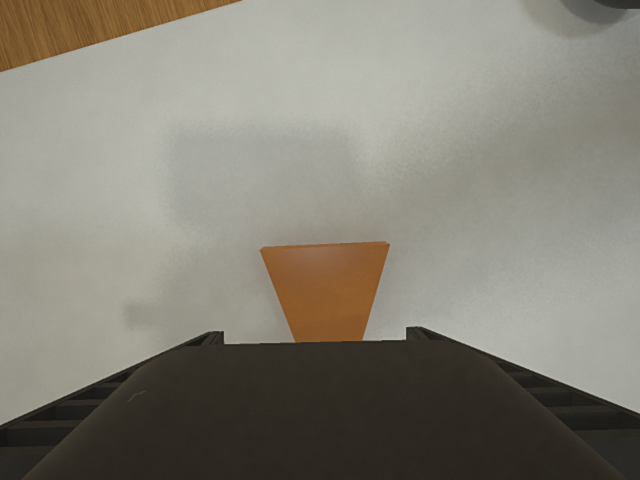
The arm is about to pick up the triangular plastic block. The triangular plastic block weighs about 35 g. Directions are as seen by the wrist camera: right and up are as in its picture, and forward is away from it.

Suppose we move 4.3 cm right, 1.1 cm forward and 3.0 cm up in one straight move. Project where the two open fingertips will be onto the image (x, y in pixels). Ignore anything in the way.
(336, 257) and (504, 254)

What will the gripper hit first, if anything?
Nothing

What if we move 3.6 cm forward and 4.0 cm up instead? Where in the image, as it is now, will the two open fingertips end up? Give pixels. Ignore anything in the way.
(243, 235) and (388, 232)

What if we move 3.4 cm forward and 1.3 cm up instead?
(242, 292) and (389, 288)

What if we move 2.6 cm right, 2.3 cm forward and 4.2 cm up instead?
(296, 229) and (452, 226)
